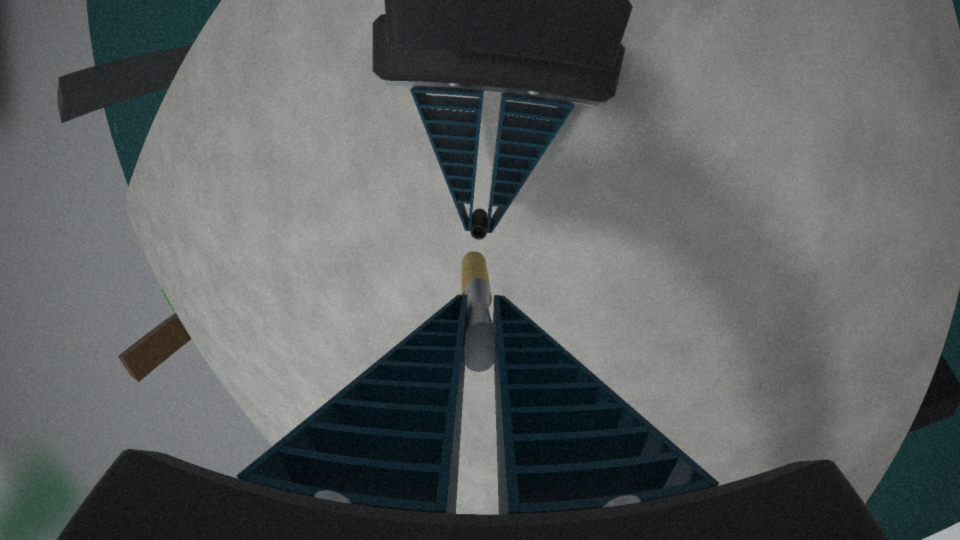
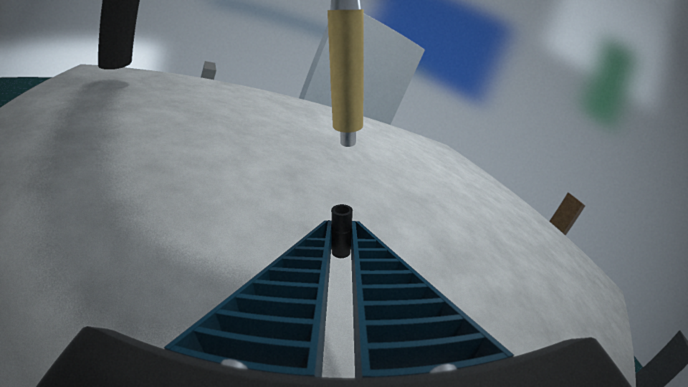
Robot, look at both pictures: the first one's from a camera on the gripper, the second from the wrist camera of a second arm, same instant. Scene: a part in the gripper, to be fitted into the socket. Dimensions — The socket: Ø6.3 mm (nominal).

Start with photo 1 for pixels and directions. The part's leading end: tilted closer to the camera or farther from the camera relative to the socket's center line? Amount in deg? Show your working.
If it were straight, the part would be seen about 30° from end-on
It's seen about 18° from end-on
Its tail end leans 30 - 18 = 12° closer to the camera, so its leading end points farther from the camera
Final answer: 12 degrees farther
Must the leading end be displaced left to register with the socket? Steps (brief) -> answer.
Leading end at x=473, y=257, socket at x=478, y=232
Gap along the axis ≈ 28.8 mm
Pushed straight in, it lands at x=475, y=231
Its miss has a component of 3.1 px left
Scale that way ≈ 1.85 px/mm
Offset = 3.1 / 1.85 = 1.7 mm
Final answer: No
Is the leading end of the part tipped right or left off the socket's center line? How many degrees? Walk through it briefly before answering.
Leading end at x=473, y=257
50 mm back along its center line: x=476, y=302
If it were straight, that would be at x=468, y=326
The difference has a component of 7.0 px right
At about 2.84 px/mm, that's 7.0 / 2.84 = 2.5 mm
Its tail end leans asin(2.5 / 50) = 3° that way, so its leading end points left
Final answer: 3 degrees left
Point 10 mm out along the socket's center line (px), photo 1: x=478, y=240
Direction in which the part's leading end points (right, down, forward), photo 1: [-0.04, -0.34, 0.94]
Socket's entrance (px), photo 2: x=342, y=209
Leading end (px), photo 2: x=348, y=143
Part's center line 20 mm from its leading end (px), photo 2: x=347, y=91
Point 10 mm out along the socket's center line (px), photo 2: x=342, y=188
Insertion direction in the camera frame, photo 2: [-0.02, 0.88, 0.47]
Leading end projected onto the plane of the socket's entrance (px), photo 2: x=346, y=210
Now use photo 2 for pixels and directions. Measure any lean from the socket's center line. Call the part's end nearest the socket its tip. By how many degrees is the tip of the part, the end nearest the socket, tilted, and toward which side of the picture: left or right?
2° to the right
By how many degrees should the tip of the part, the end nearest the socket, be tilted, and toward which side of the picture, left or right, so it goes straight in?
2° to the left
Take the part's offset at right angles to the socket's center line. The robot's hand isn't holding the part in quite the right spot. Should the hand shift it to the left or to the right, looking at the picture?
It should shift it to the left.
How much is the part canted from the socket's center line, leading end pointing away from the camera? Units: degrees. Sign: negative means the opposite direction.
12
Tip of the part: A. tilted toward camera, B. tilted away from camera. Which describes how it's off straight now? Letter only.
B
